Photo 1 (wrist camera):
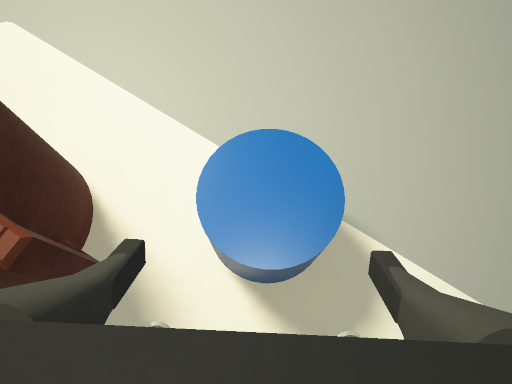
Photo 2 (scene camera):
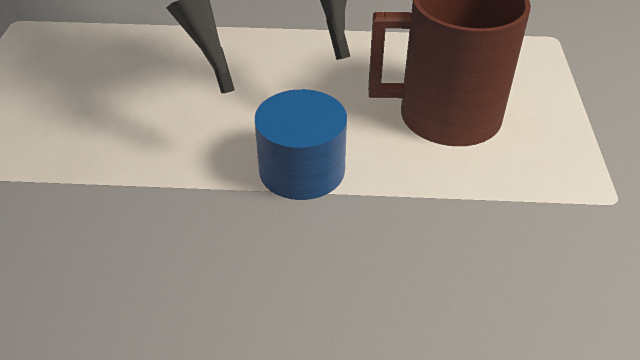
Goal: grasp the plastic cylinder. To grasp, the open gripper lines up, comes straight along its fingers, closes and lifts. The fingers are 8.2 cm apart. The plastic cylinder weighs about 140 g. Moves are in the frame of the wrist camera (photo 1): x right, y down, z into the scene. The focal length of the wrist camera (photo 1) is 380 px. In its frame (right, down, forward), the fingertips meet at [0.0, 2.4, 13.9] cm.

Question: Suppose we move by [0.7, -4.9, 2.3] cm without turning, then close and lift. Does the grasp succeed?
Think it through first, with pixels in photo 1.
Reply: Open fingertips: [178, 130] and [369, 138]
Their height above the table: 5.9 cm
Way in: clear.
Between the pads: nothing. They close 0.9 cm short of it.
Answer: No

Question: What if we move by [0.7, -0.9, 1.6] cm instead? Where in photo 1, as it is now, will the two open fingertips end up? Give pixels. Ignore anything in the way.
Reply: [174, 223] and [374, 232]

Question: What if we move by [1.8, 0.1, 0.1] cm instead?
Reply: [195, 255] and [416, 265]
